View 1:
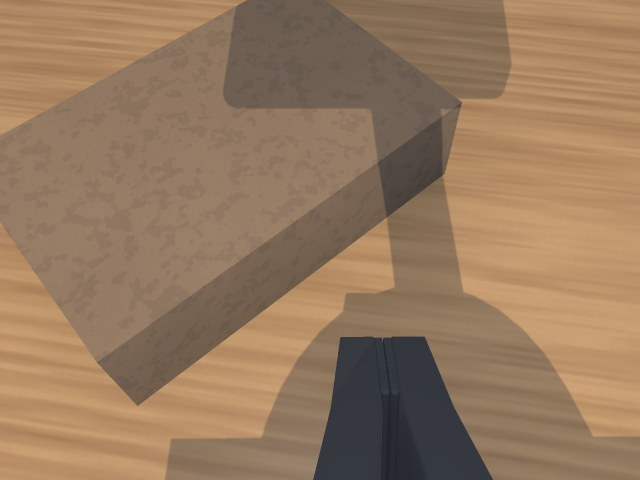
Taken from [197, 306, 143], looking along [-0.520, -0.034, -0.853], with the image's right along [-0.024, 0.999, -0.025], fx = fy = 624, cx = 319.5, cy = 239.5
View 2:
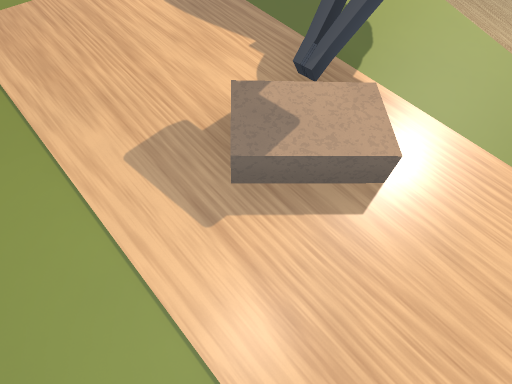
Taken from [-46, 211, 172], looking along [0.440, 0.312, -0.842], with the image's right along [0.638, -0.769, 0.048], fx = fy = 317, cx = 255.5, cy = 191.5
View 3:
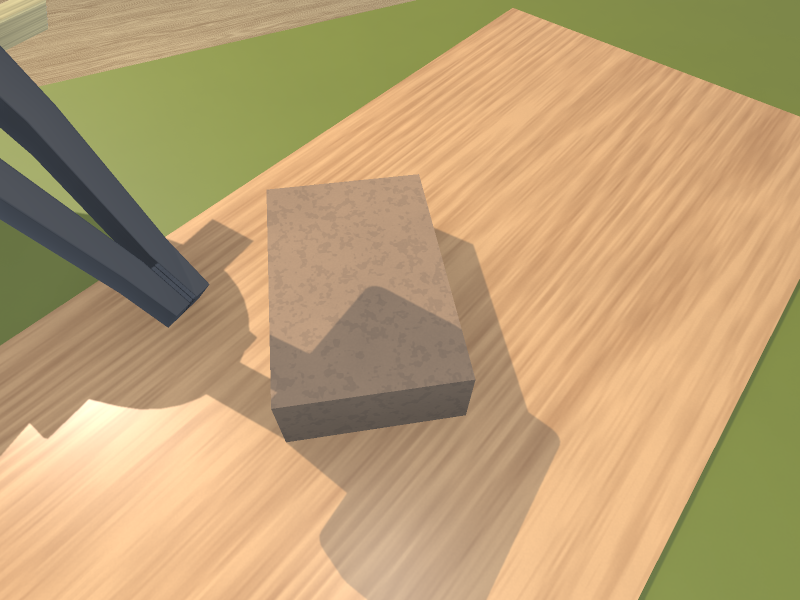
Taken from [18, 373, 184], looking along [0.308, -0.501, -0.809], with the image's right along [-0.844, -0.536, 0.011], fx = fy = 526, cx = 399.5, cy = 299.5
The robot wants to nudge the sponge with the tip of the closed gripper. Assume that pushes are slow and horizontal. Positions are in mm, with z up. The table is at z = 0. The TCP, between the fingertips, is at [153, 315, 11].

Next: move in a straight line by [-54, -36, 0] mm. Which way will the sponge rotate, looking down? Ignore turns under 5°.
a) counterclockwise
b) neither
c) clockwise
b

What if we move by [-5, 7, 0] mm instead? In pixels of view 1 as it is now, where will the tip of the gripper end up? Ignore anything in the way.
[411, 359]
